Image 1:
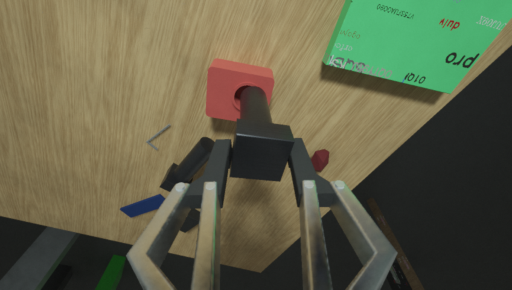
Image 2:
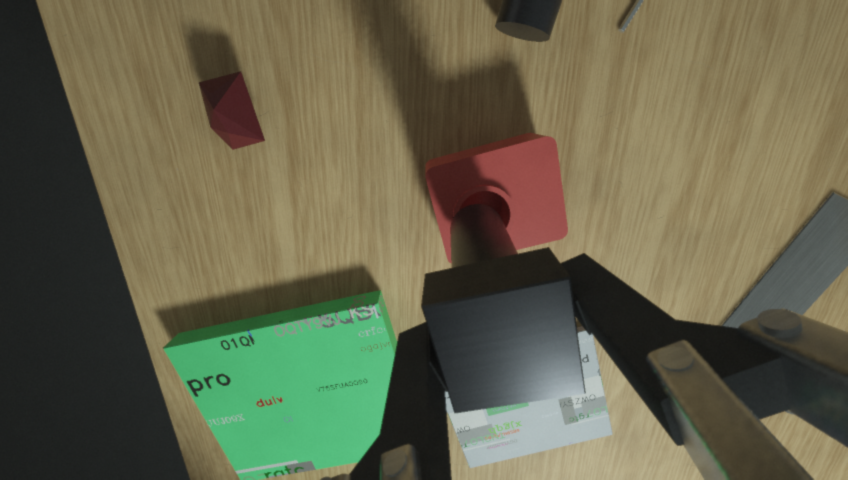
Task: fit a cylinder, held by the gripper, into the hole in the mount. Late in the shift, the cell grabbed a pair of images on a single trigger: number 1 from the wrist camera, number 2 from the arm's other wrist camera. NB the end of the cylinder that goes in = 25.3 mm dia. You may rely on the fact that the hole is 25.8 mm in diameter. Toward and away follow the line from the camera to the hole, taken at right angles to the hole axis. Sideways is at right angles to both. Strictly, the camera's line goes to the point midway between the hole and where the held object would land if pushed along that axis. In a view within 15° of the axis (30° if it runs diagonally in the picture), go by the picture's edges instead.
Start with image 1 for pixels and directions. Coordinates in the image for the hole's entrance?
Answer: (247, 98)

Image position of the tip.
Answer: (253, 98)

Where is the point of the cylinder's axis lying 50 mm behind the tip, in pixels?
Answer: (256, 126)

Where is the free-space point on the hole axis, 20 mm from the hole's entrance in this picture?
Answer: (246, 107)

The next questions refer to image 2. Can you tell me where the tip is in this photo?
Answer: (476, 229)

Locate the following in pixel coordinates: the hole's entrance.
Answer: (484, 216)

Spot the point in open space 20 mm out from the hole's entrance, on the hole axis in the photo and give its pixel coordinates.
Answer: (491, 229)

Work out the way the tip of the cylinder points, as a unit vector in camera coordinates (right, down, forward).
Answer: [0.06, -0.36, 0.93]

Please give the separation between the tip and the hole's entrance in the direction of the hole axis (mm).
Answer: 7 mm

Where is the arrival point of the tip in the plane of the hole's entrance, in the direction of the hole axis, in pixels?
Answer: (474, 225)

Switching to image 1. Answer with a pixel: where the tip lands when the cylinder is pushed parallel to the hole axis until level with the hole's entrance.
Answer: (253, 96)

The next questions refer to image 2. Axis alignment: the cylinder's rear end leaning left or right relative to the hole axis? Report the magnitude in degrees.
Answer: left, 3.4 deg

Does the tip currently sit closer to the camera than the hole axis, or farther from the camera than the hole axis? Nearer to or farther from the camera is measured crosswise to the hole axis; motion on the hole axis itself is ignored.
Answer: farther

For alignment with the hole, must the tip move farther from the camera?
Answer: no
